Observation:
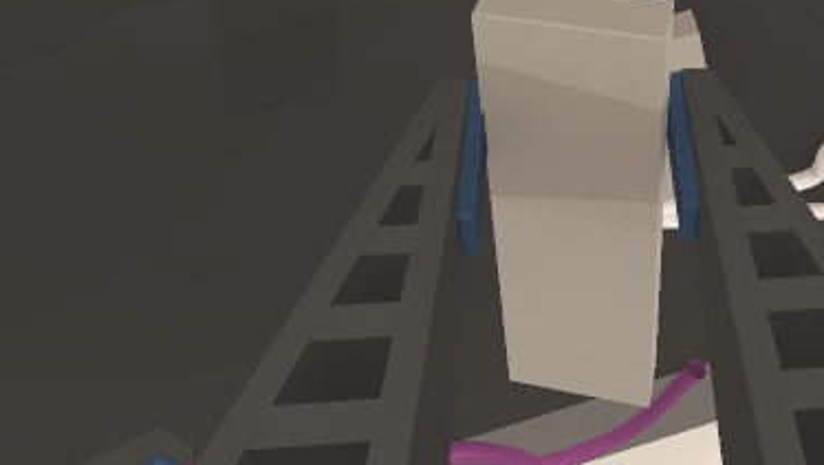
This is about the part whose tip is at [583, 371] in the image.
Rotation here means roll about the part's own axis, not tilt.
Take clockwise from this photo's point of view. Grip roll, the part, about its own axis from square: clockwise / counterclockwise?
Clockwise
